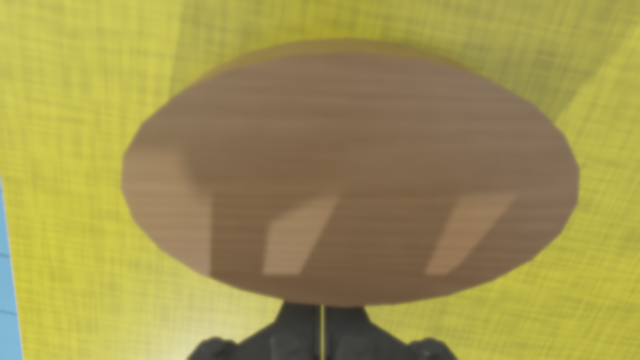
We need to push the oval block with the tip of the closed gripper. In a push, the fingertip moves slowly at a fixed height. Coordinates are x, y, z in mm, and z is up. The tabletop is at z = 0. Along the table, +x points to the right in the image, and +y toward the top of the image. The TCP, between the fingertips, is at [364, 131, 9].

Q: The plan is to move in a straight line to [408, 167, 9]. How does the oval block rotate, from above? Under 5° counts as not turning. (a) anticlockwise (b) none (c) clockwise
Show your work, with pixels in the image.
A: The push goes from [322, 319] to [525, 186].
In the image, it goes mostly right.
The center of mass is at [346, 172].
The push's line passes below the center of mass.
Pushing right, below the center of mass, turns it counterclockwise.
Answer: a
